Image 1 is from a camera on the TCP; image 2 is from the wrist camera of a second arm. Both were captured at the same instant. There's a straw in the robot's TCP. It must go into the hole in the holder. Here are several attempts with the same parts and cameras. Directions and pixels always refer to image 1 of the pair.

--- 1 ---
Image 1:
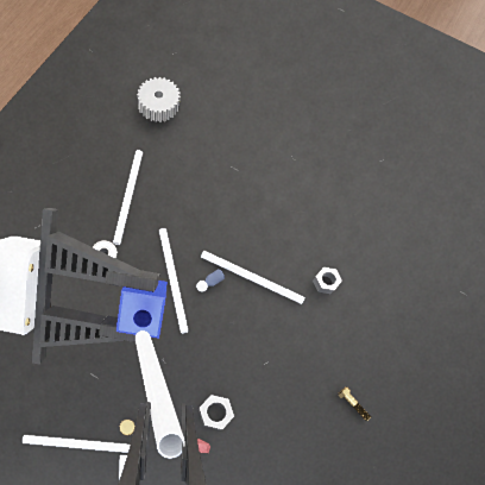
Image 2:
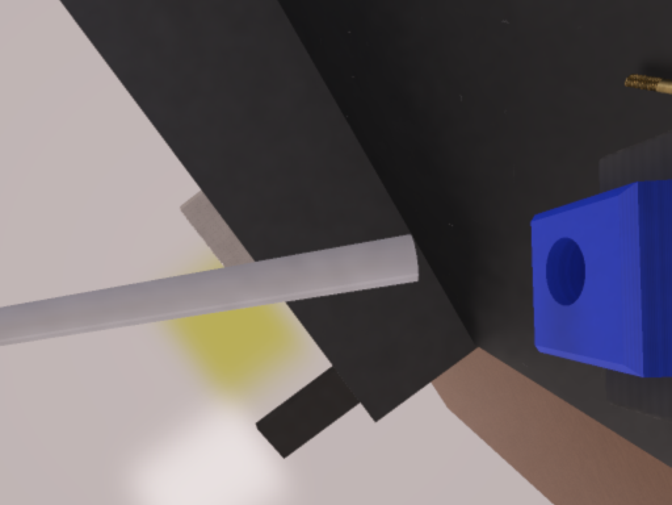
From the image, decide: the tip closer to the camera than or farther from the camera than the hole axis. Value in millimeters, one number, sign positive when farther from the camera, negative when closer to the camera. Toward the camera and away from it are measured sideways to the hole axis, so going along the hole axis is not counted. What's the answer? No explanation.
+3.4
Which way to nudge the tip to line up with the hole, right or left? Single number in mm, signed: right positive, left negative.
-2.4
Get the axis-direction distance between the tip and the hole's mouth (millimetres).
23.5 mm

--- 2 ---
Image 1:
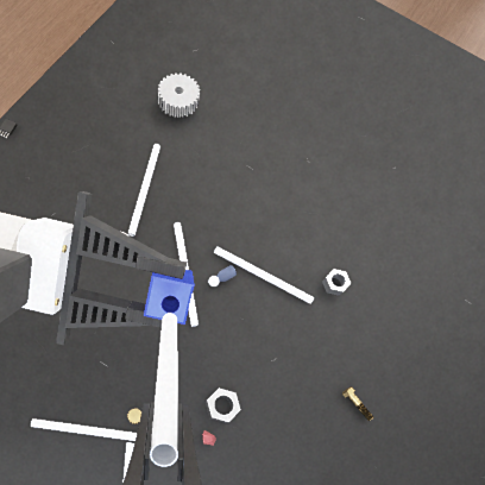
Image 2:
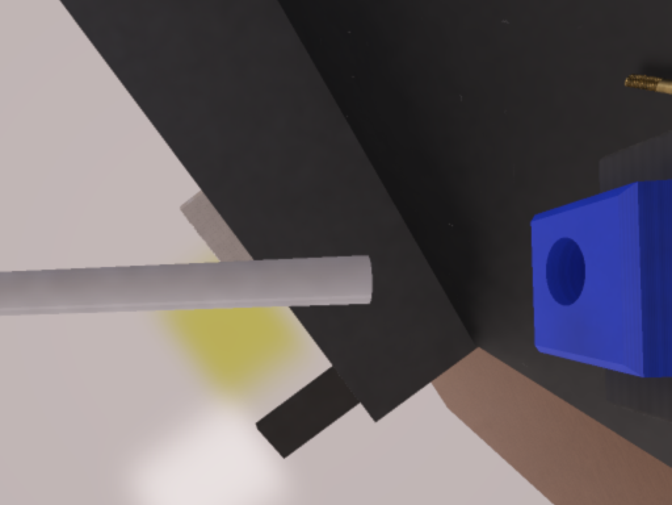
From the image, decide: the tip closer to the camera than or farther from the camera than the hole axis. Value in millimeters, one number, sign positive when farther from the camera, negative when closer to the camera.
0.0
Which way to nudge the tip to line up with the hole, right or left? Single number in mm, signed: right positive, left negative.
0.0
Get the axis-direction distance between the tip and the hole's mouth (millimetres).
31.6 mm
